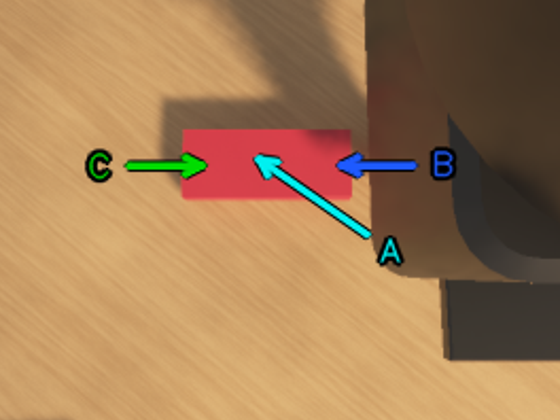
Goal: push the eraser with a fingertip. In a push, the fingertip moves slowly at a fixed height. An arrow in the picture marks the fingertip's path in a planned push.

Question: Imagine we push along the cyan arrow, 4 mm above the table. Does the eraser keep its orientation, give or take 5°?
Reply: No
